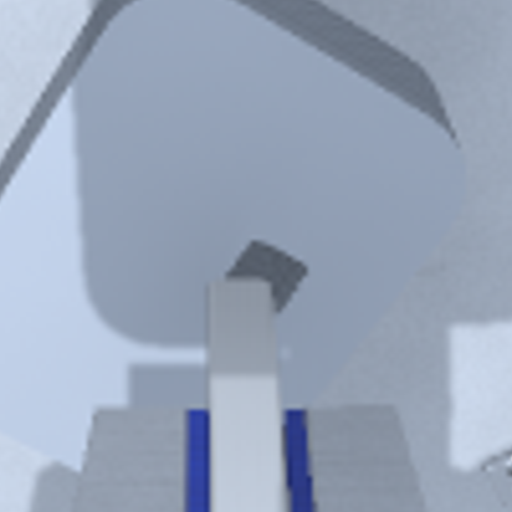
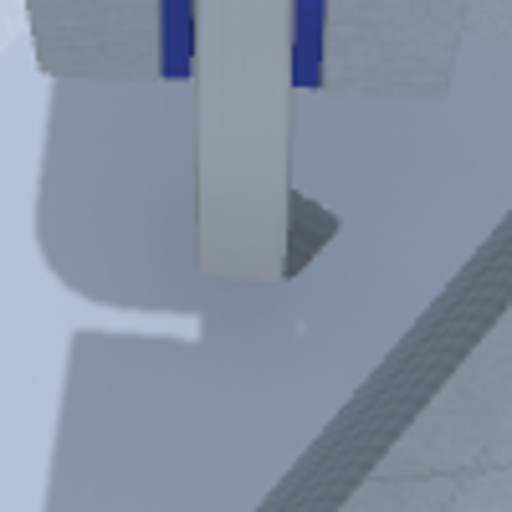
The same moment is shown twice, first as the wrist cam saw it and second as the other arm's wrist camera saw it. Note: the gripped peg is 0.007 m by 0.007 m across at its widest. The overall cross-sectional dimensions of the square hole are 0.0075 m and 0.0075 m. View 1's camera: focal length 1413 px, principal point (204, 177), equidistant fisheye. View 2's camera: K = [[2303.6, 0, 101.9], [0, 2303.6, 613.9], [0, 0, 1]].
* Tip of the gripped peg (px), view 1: (239, 306)
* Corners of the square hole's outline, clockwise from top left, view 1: (254, 237), (311, 269), (274, 318), (218, 288)
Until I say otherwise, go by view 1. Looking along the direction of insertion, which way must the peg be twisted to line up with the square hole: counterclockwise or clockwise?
clockwise
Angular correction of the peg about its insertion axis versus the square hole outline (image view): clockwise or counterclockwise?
clockwise
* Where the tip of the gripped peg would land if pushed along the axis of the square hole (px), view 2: (242, 253)
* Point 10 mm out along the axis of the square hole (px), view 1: (268, 325)
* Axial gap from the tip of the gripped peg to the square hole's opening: 1.3 mm
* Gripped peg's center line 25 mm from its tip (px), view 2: (246, 39)
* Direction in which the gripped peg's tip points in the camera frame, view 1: [0.00, -0.43, 0.90]
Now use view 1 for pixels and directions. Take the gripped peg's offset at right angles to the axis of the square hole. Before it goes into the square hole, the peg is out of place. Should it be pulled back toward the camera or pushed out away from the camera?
Pulled back
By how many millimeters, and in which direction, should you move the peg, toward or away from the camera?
2.6 mm toward the camera
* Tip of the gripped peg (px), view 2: (242, 244)
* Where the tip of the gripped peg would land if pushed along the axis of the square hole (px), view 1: (239, 300)
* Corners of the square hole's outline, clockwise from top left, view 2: (270, 175), (344, 220), (290, 281), (216, 235)
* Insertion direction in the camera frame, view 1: [0.00, -0.43, 0.90]
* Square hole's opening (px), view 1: (265, 278)
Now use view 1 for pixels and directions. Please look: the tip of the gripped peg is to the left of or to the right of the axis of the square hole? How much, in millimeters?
Left, 3.0 mm
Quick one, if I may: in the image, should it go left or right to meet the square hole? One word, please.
right
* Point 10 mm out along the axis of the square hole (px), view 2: (283, 152)
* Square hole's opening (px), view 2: (280, 227)
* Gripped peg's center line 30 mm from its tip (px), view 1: (246, 470)
